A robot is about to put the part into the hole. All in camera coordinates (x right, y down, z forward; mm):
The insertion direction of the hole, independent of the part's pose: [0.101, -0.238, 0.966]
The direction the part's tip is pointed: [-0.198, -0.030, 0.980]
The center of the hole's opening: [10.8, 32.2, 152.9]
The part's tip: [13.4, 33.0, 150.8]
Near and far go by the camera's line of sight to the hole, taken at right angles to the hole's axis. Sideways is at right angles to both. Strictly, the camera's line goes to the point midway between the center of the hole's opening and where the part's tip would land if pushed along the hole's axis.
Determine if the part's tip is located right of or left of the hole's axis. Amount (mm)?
2.8 mm right
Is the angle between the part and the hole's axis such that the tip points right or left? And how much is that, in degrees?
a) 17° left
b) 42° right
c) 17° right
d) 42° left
a
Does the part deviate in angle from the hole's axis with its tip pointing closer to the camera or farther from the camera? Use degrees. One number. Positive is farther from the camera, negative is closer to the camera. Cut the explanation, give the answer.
13
